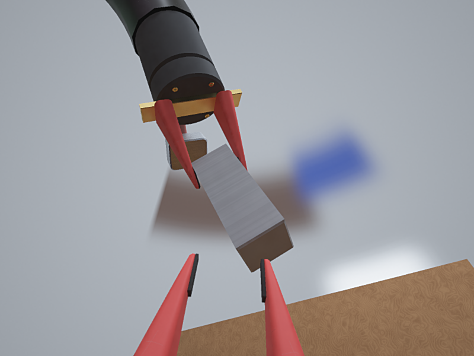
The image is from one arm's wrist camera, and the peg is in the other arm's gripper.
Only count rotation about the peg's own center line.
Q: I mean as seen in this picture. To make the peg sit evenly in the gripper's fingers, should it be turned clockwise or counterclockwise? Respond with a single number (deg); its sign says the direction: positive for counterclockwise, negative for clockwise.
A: -20
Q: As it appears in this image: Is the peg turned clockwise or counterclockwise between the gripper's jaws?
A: counterclockwise
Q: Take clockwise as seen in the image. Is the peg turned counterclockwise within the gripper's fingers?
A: yes
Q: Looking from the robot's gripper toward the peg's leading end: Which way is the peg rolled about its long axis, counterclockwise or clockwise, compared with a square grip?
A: clockwise
